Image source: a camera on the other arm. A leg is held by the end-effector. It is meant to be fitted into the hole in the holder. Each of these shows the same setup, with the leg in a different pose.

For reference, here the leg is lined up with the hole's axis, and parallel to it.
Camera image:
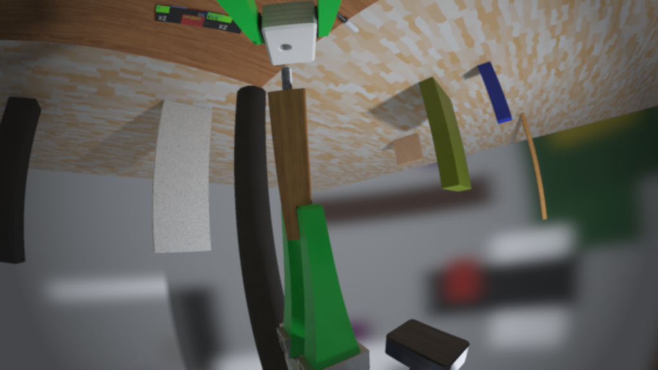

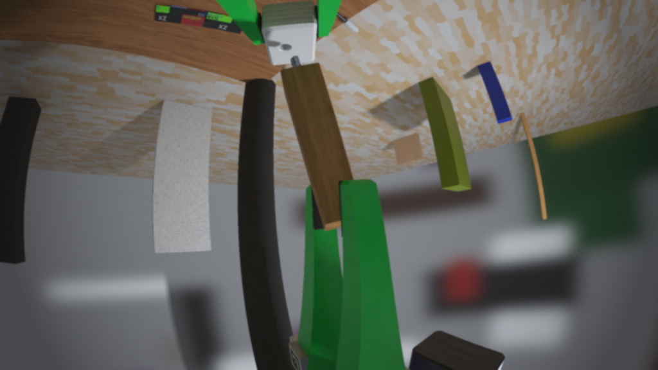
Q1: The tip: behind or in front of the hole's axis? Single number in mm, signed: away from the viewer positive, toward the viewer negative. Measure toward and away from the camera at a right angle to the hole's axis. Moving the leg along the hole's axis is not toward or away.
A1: -3.8
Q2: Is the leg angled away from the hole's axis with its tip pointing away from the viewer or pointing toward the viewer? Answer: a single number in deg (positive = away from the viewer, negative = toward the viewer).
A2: +20
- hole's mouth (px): (285, 47)
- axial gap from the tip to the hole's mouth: 11.4 mm

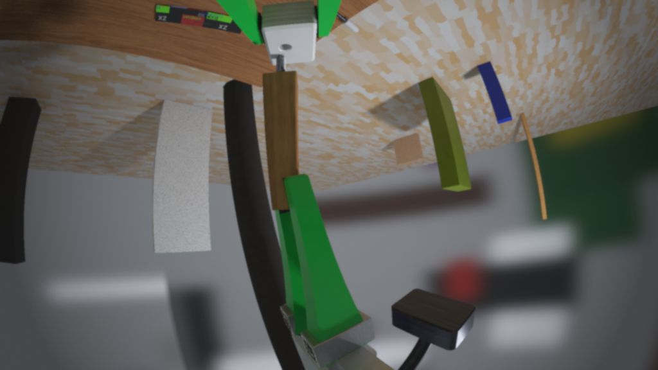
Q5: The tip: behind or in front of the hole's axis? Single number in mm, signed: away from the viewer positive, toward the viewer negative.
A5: +9.8
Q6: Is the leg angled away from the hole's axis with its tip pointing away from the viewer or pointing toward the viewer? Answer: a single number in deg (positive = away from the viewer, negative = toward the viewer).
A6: +4
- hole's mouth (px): (285, 47)
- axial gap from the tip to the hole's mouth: 0.4 mm
